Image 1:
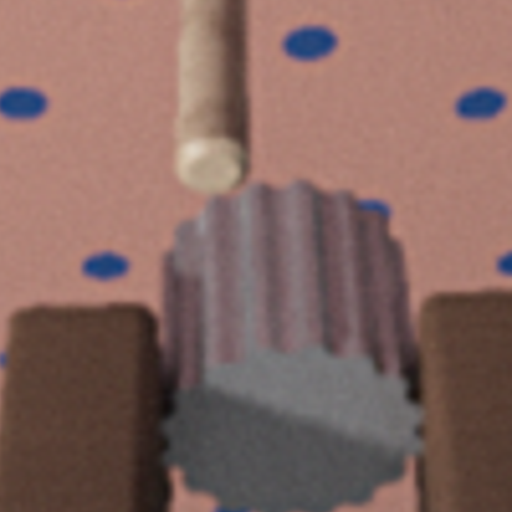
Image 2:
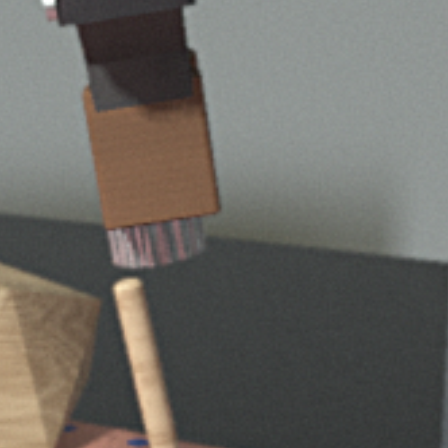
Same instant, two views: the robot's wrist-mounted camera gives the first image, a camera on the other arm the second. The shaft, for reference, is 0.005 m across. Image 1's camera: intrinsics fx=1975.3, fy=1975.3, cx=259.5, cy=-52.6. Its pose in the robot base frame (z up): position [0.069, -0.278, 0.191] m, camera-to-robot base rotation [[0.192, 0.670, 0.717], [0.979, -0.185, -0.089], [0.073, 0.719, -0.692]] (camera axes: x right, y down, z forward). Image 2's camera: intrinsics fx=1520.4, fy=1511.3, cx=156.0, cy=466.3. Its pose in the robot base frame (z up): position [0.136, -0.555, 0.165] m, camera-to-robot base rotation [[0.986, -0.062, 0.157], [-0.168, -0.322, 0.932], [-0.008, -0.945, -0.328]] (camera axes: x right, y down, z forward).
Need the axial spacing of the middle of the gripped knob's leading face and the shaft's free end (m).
0.0026 m
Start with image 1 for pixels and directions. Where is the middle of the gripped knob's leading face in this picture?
(283, 268)
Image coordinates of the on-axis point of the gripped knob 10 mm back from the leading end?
(289, 380)
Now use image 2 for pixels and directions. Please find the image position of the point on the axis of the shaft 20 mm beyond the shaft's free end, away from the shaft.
(101, 170)
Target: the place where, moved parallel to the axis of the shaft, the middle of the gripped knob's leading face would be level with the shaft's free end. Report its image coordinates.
(163, 267)
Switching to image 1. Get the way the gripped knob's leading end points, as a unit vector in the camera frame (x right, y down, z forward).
[-0.03, -0.59, 0.80]
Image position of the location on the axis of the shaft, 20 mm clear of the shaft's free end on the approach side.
(211, 396)
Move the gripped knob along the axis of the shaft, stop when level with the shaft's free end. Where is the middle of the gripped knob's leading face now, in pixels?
(282, 242)
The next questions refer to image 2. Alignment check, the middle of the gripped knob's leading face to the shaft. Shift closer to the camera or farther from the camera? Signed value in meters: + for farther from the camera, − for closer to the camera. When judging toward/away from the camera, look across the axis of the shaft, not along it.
-0.0041
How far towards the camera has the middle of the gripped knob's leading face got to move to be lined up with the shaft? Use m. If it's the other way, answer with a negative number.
0.0041
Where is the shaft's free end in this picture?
(127, 281)
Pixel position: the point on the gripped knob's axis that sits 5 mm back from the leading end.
(155, 226)
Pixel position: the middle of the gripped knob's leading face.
(160, 253)
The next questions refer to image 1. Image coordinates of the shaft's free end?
(213, 173)
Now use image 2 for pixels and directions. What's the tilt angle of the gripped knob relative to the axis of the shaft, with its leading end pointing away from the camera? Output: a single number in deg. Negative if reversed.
-1
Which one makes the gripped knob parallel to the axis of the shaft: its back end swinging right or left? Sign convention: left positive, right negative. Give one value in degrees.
2
